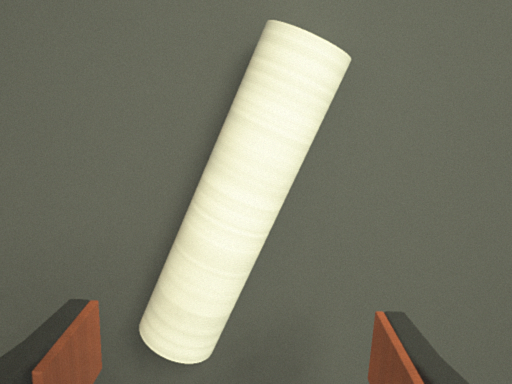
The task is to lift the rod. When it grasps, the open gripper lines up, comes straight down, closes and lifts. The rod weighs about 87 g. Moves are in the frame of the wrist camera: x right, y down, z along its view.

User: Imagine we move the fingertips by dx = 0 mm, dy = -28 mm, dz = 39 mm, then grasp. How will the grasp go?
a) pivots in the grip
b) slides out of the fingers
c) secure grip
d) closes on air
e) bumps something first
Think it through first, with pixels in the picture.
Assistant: Open fingertips: (138, 230) and (344, 238)
Their height above the table: 10 mm
Way in: clear.
The fingers overlap it by 22 mm from their tips.
Width at the pads: 40 mm
Once gripped, the pads press on it head-on.
Weight: about 87 g
Center of mass: (237, 200), 16 mm horizontally from the middle of where it's gripped
The pads can hold that.
Answer: c

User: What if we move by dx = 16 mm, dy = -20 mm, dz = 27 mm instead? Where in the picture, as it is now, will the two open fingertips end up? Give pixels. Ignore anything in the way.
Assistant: (171, 255) and (393, 264)

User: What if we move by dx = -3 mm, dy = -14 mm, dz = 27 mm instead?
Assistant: (119, 271) and (341, 280)

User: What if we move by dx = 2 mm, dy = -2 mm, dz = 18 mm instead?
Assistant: (127, 311) and (363, 321)

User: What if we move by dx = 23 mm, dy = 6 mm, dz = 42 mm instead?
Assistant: (197, 312) and (399, 320)
